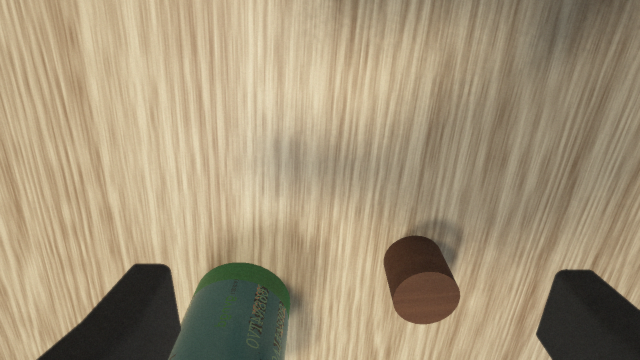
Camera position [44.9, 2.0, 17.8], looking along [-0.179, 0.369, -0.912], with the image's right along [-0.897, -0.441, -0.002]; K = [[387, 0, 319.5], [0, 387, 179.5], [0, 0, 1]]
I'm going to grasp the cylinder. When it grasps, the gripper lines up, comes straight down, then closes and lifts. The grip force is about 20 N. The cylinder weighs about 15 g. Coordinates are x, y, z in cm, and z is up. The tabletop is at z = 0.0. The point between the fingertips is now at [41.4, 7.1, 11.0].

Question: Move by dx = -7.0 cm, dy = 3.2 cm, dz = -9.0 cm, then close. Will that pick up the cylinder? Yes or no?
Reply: Yes

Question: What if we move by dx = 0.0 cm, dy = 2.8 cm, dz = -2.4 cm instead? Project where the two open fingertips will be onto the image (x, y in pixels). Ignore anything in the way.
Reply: [175, 310] and [445, 314]

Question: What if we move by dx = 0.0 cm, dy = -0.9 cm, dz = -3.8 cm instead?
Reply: [228, 192] and [498, 196]

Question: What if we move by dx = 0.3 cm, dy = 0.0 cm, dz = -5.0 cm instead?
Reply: [218, 196] and [461, 199]

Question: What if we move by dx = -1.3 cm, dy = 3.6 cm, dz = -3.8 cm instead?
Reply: [218, 309] and [451, 312]

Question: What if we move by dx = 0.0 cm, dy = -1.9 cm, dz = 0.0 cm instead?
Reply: [203, 237] and [603, 243]

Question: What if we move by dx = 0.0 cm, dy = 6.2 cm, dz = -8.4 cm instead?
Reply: [196, 269] and [368, 272]
